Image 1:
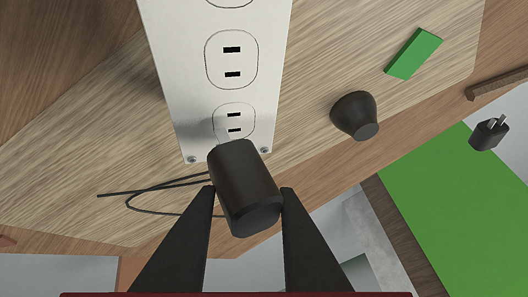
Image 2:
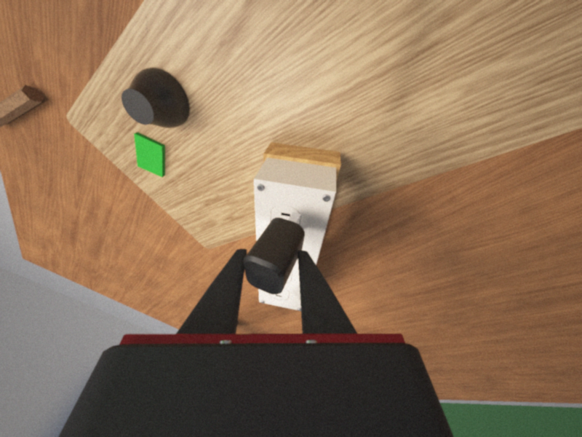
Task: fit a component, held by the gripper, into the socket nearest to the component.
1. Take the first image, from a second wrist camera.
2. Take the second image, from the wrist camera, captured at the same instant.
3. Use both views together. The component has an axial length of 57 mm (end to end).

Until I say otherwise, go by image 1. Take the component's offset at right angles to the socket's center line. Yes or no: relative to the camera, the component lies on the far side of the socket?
Yes

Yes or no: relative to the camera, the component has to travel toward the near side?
Yes

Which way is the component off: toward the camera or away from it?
Away from the camera, 5.6 mm.

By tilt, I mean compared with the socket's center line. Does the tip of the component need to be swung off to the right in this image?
Yes.

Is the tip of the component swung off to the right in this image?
No.

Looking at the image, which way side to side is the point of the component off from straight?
Left

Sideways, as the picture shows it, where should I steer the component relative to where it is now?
Further right
